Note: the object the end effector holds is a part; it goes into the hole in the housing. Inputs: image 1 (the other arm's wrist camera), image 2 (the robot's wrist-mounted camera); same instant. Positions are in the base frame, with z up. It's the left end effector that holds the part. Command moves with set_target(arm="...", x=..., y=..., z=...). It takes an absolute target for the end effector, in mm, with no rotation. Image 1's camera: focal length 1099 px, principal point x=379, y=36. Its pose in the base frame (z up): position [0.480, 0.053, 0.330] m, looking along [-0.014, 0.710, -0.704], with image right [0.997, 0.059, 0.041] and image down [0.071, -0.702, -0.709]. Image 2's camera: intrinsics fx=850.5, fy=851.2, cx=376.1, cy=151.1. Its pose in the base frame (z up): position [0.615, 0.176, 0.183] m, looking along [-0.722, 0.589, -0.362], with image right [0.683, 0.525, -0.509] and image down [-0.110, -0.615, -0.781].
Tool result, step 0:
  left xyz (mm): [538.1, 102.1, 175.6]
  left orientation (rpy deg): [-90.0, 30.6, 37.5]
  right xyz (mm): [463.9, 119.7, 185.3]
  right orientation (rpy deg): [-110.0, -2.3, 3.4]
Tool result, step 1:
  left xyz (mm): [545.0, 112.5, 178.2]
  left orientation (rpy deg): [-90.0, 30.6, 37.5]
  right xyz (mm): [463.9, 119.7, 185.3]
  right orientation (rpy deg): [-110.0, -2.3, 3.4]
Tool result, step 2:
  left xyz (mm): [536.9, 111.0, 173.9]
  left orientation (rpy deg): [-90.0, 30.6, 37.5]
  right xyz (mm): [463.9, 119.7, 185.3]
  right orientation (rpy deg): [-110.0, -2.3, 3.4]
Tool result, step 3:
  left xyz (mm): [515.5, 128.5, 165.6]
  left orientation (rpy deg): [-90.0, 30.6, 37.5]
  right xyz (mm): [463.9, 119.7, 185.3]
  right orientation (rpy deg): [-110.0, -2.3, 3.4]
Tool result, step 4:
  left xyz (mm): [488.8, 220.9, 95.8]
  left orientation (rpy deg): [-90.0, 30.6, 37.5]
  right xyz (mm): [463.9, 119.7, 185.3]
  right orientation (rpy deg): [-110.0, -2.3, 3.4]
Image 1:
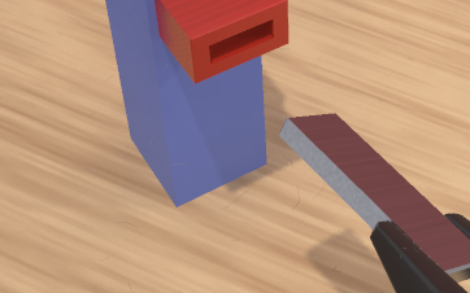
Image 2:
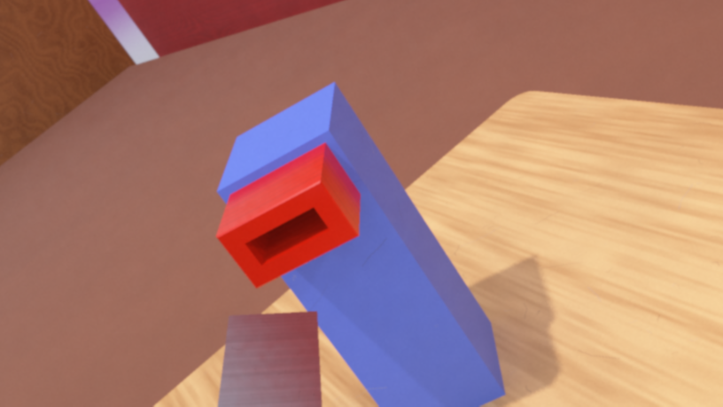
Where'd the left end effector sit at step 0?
[538.1, 102.1, 175.6]

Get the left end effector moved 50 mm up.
set_target(arm="left", x=488.8, y=220.9, z=145.8)

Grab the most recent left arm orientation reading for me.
[-90.0, 30.6, 37.5]

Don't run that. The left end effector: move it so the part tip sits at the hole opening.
set_target(arm="left", x=466.6, y=249.8, z=96.7)
